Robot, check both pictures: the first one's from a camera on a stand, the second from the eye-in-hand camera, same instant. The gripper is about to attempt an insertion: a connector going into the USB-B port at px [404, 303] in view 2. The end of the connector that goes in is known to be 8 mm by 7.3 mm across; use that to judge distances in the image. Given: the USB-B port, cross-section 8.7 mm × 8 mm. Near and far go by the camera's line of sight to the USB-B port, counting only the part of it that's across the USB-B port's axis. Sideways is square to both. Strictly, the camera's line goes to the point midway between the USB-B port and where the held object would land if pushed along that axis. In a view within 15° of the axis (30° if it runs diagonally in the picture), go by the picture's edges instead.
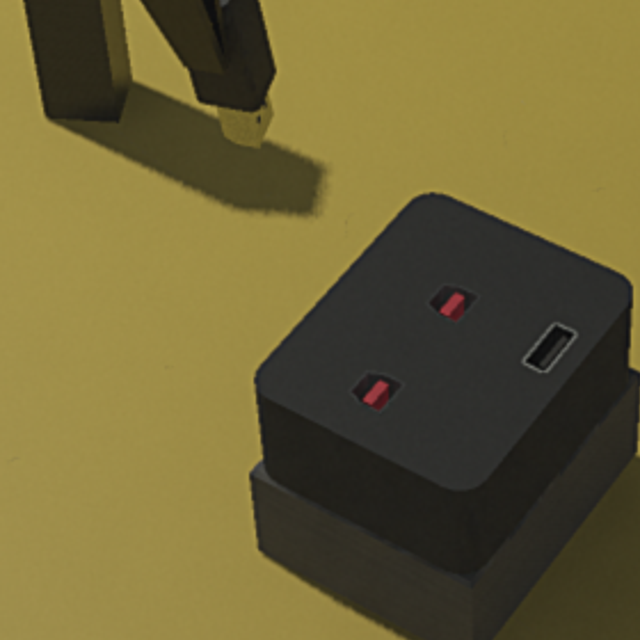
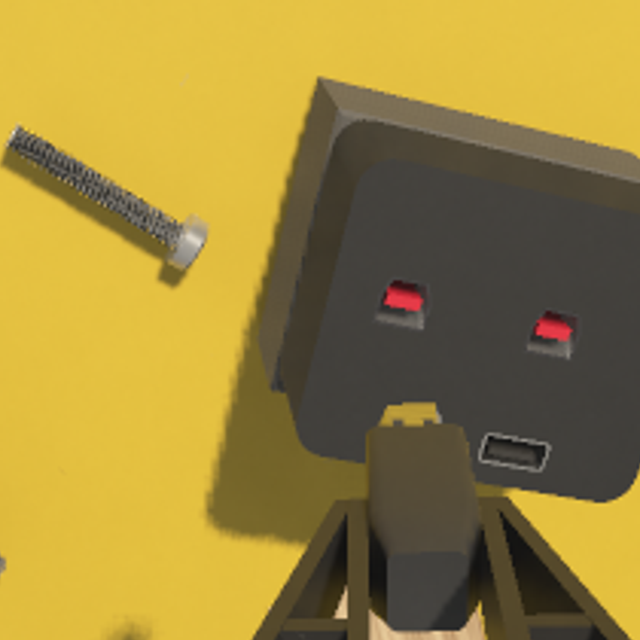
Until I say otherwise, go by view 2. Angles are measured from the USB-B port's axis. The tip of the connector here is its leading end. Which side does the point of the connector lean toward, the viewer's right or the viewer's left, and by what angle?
The viewer's right, 6.7°
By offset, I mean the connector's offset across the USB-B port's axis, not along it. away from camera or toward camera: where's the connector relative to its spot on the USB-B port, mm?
toward camera, 21 mm
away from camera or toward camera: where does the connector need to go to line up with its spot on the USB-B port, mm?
away from camera, 21 mm
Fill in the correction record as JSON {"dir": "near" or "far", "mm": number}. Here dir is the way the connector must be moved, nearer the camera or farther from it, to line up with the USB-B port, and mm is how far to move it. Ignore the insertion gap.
{"dir": "far", "mm": 21}
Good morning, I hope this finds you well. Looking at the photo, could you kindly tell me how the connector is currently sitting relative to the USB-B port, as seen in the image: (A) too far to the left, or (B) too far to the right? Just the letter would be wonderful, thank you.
A
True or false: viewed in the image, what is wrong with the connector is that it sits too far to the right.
False
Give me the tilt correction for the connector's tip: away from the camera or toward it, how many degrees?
Toward the camera, 5.9°
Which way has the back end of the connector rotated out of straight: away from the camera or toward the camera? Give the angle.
Toward the camera, 5.9°
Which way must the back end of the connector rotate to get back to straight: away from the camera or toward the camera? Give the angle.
Away from the camera, 5.9°
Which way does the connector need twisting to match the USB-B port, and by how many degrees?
Clockwise, 15.4°
